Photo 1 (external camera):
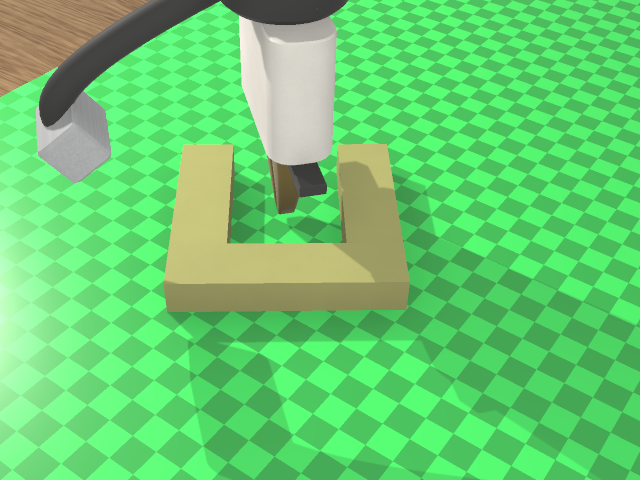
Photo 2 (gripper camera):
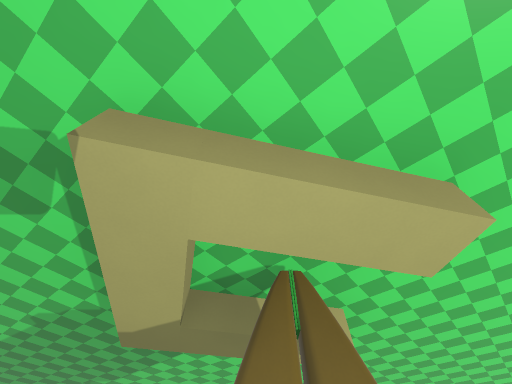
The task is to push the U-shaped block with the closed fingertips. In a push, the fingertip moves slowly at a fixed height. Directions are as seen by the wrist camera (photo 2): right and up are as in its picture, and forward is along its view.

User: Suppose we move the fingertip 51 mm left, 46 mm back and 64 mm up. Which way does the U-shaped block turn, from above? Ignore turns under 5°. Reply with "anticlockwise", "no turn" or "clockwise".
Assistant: anticlockwise
